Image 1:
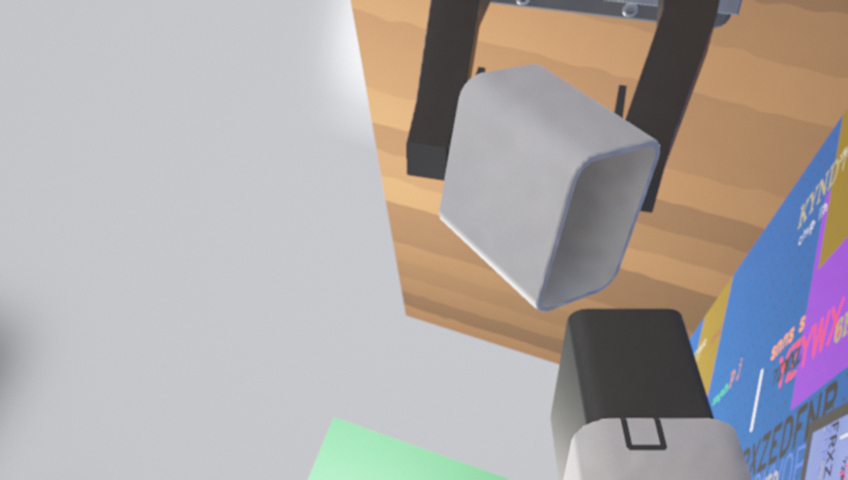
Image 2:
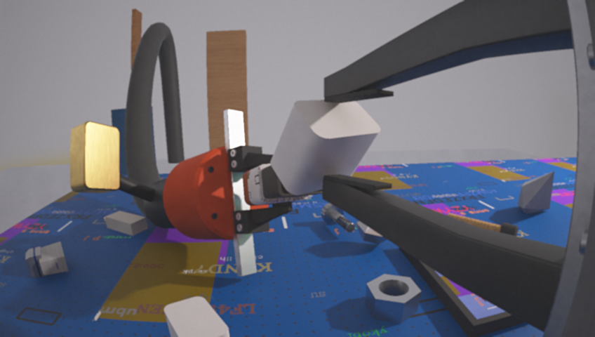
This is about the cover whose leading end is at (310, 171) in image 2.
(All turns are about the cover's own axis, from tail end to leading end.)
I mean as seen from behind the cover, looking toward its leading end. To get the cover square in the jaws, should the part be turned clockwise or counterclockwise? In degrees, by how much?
9° clockwise
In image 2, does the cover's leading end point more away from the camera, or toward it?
away
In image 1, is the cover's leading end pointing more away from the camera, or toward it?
toward
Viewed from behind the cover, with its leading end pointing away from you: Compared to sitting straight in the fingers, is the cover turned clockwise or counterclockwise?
counterclockwise
